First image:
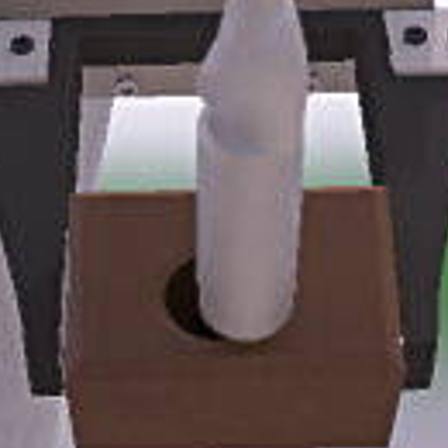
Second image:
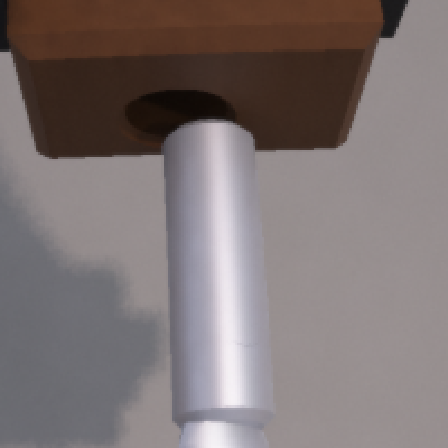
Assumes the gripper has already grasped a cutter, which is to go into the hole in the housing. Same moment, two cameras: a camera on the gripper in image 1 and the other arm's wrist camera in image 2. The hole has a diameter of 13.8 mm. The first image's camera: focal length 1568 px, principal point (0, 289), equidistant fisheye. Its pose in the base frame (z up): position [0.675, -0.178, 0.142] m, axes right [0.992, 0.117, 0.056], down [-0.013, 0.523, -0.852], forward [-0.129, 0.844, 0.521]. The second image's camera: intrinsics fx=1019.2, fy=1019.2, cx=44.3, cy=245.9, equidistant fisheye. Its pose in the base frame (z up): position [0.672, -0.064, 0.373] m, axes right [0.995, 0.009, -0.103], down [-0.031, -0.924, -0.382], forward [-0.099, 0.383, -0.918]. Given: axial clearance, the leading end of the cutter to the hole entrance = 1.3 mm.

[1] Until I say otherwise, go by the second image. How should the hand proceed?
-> Shift the cutter 4.1 mm to the left and 3.0 mm toward the viewer. Then guide it straight in.
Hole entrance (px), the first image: (214, 292)
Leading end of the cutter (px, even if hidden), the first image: (246, 304)
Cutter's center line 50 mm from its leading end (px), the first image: (252, 66)
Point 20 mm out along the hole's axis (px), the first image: (213, 209)
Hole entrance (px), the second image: (176, 119)
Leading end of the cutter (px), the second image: (208, 137)
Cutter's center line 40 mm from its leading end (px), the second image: (224, 427)
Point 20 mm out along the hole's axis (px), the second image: (183, 258)
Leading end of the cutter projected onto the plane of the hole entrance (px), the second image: (207, 128)
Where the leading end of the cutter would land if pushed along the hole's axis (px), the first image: (245, 308)
